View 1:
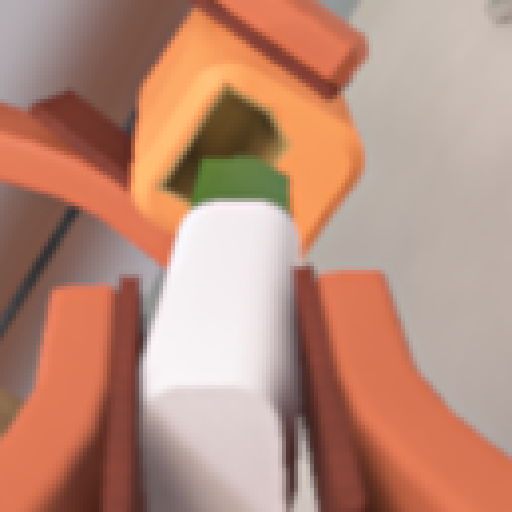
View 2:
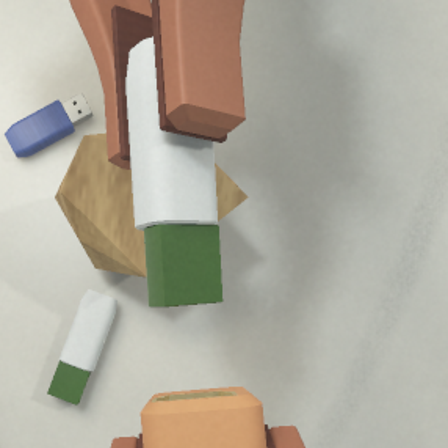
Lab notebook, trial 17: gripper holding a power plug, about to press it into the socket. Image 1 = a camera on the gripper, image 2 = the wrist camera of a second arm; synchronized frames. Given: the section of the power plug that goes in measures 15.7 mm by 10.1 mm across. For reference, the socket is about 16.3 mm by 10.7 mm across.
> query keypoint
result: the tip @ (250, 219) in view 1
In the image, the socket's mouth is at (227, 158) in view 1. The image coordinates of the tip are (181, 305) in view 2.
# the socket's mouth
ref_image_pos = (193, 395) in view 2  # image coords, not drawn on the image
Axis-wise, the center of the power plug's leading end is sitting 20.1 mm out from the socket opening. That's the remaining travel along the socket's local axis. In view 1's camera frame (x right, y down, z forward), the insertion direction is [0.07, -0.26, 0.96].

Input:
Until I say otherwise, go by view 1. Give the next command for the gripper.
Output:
Tilt the power plug's back end 6° right and 2° away from the camera, pivoting on its tip. Turn it 36° clockwise, as seen from its back end. Shift the power plug 2 mm left. Then slide it straight in.
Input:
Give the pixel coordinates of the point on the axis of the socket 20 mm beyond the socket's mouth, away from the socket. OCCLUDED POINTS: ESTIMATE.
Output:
(233, 217)
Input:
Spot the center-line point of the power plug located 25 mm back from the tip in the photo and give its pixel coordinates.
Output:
(236, 310)
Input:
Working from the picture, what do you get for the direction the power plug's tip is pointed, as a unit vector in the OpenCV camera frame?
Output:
[0.17, -0.24, 0.96]
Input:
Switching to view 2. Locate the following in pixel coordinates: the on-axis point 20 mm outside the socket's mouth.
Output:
(185, 304)
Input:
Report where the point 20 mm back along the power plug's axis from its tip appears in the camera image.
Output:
(175, 214)
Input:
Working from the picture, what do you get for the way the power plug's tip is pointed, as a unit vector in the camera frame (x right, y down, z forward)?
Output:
[0.06, 1.00, 0.06]
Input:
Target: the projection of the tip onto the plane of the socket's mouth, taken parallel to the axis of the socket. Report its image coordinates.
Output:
(189, 395)
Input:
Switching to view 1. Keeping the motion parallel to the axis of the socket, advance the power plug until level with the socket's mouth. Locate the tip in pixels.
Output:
(242, 159)
